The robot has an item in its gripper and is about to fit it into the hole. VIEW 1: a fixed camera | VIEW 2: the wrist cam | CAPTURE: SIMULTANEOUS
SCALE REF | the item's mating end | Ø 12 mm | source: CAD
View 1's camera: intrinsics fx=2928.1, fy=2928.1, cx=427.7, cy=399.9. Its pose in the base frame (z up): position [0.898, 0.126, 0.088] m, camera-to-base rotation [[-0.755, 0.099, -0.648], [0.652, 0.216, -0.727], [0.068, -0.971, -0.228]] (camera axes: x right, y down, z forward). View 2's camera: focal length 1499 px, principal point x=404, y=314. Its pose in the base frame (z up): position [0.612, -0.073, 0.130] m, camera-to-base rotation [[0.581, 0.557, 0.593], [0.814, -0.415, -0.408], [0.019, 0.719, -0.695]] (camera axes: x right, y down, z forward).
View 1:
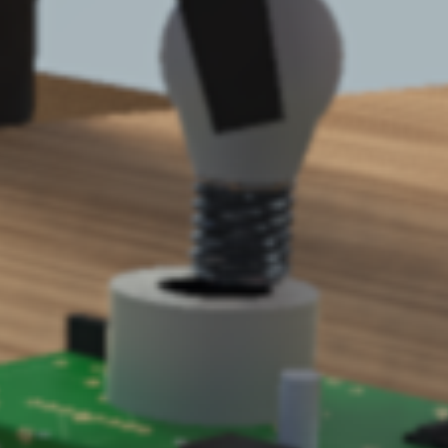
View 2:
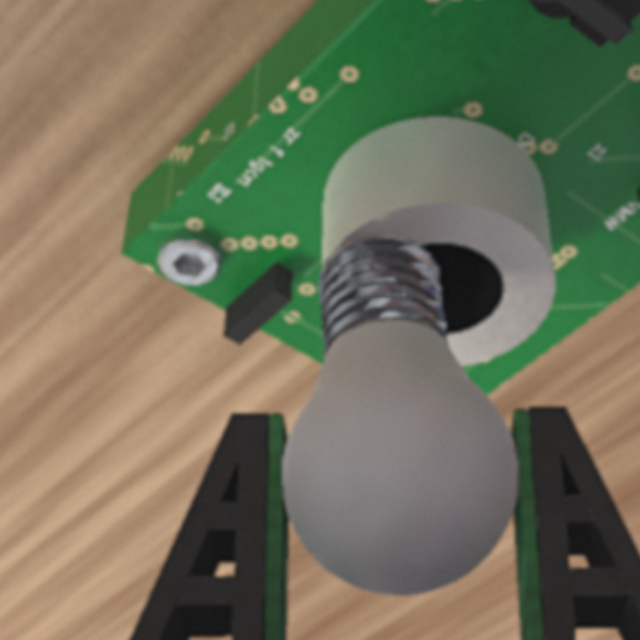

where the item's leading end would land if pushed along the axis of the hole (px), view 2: x=377, y=270

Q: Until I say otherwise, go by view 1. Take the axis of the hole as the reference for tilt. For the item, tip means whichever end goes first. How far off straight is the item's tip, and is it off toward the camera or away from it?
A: 4°, away from the camera

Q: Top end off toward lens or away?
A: toward
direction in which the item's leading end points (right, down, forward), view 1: [-0.07, 0.95, 0.30]
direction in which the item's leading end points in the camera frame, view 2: [-0.09, -0.72, 0.69]
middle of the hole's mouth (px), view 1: x=215, y=287
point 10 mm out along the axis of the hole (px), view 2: x=442, y=364
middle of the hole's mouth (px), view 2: x=438, y=290
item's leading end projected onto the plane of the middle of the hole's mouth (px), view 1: x=239, y=278
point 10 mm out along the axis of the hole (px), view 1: x=219, y=199
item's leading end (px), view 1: x=239, y=273

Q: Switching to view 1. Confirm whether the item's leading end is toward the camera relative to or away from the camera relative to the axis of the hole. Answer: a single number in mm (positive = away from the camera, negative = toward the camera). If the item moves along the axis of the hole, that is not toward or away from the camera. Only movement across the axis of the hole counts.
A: 6
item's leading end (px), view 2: x=377, y=274
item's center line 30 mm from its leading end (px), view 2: x=405, y=521
